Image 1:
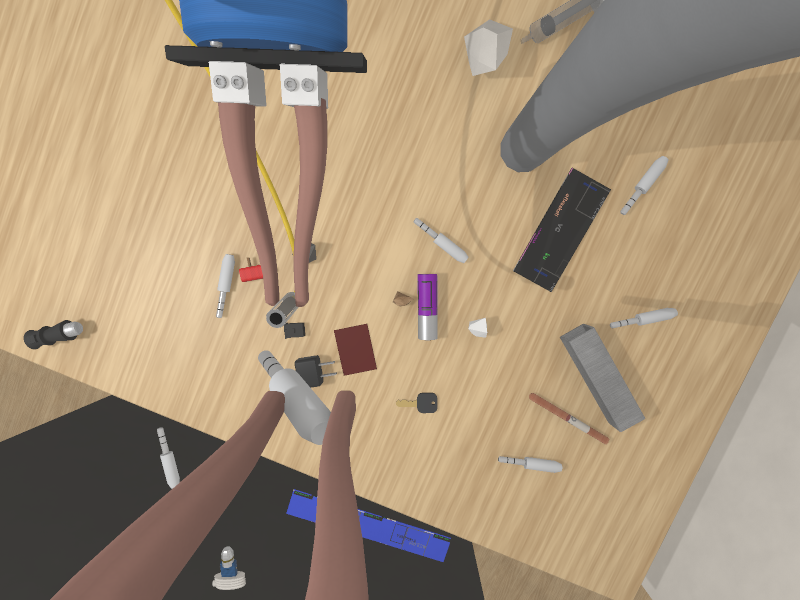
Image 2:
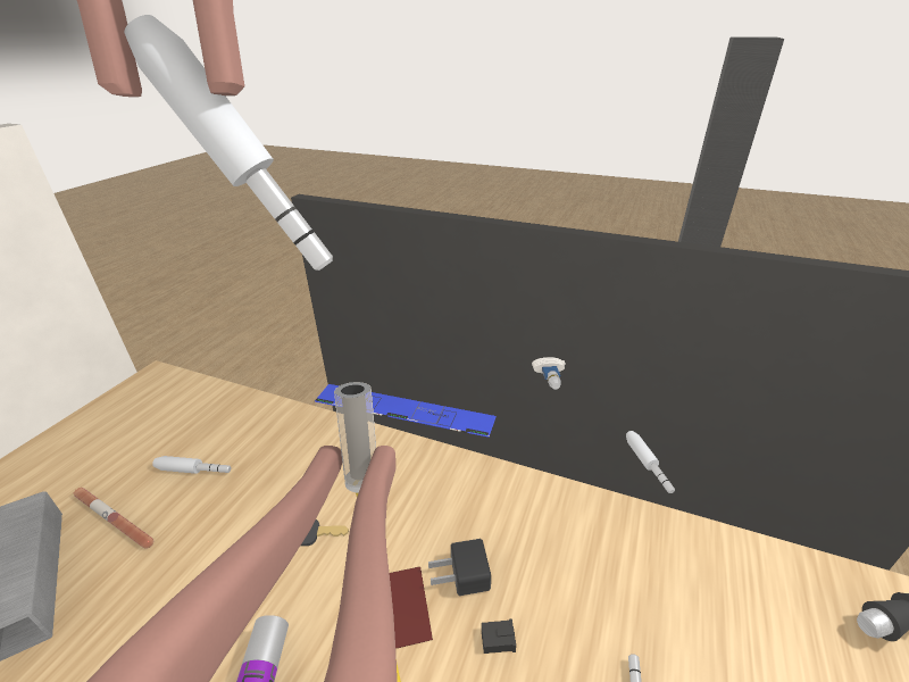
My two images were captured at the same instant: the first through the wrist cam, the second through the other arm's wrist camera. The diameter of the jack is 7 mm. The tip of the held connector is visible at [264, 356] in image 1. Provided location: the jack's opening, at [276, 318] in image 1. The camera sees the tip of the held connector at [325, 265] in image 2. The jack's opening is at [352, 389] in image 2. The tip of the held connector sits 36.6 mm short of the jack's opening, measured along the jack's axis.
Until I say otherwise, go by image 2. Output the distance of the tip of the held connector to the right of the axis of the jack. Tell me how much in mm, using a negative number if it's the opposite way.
-3.8
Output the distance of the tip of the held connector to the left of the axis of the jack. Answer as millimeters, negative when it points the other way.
3.8
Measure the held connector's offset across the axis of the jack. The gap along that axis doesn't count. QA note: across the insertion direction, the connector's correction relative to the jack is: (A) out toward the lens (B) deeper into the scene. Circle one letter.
A
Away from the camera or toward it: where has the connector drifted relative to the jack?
Away from it
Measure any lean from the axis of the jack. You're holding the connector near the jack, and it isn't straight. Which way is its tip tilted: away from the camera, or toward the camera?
toward
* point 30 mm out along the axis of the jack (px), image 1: [256, 339]
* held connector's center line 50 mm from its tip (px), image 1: [302, 405]
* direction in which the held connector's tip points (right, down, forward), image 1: [-0.54, -0.26, 0.80]
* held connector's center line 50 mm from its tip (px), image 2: [199, 103]
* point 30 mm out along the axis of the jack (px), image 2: [342, 292]
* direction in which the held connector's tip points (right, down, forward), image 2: [0.56, 0.78, 0.29]
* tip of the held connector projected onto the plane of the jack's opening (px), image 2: [339, 382]
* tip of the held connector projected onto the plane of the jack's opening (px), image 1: [286, 328]
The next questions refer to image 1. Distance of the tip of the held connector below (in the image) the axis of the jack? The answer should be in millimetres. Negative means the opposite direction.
5.3
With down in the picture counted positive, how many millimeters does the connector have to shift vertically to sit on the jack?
-5.3 mm
